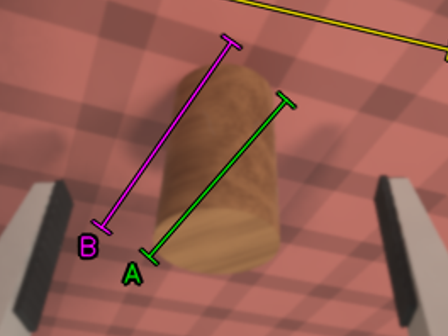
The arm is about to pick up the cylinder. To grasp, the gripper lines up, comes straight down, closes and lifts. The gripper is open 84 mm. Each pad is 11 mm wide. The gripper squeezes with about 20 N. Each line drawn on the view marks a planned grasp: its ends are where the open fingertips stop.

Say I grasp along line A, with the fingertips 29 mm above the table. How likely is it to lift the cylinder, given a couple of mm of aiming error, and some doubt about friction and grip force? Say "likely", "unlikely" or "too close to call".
likely
